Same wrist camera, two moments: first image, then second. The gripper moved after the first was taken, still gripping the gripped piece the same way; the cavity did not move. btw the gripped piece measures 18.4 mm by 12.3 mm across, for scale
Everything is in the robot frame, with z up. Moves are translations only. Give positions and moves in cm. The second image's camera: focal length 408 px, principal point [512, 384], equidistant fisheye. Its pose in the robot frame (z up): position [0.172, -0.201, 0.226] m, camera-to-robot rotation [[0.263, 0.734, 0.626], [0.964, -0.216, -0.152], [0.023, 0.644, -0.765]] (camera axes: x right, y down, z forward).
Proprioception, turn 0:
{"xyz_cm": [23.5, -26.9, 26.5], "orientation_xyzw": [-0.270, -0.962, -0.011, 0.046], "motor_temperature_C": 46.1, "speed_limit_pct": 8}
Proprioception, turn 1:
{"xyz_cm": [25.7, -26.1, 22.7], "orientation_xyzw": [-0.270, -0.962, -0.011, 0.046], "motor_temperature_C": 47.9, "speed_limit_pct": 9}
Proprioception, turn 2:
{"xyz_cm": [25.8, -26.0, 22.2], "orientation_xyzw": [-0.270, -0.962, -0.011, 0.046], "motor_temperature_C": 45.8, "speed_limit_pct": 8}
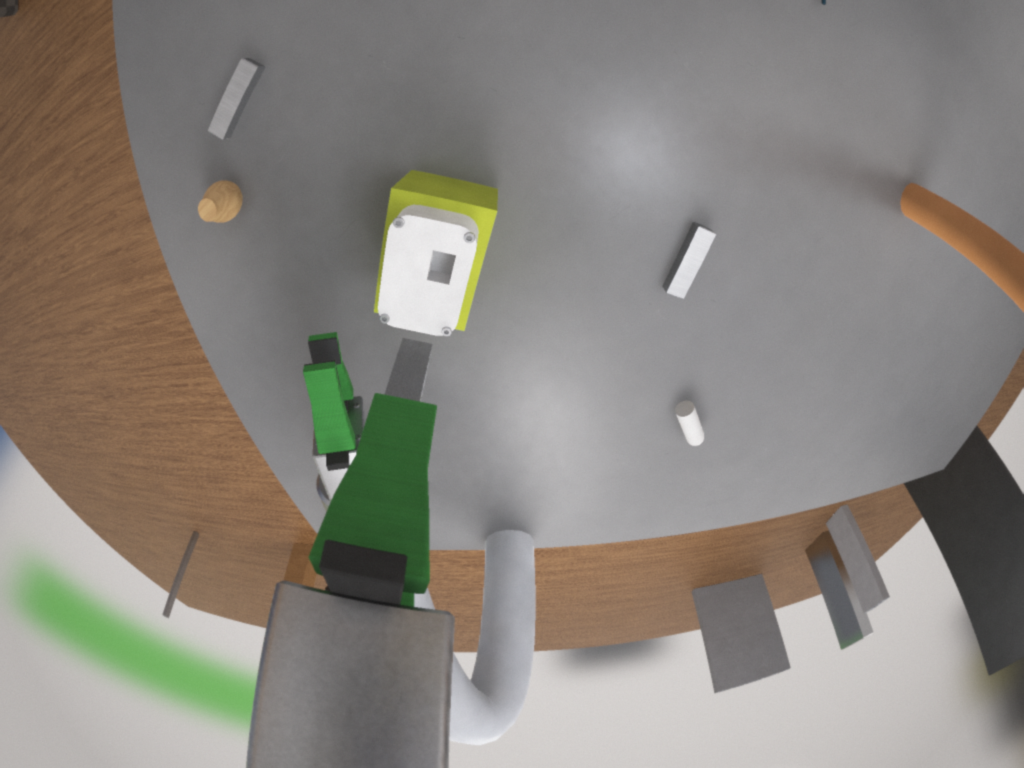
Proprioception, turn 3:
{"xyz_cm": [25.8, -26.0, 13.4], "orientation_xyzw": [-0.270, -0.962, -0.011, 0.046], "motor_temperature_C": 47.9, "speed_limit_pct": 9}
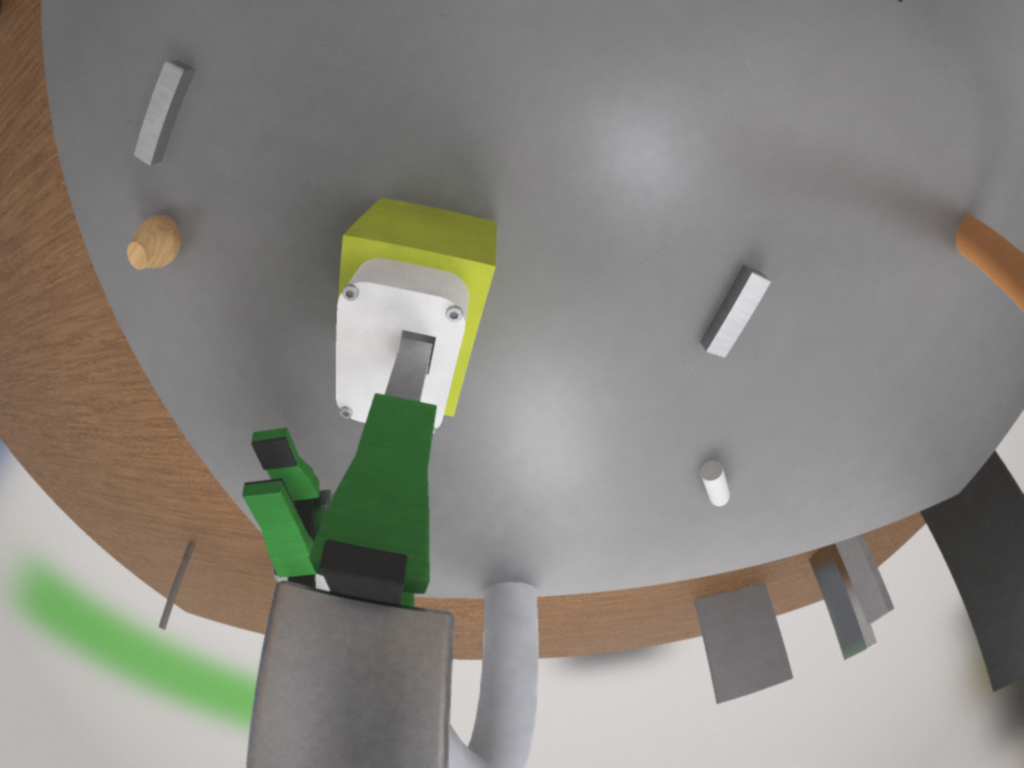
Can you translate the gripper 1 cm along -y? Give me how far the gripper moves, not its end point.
[0.0, -1.0, 0.0]

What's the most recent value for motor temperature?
47.9 C

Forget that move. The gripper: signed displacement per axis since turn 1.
[0.1, 0.1, -9.3]
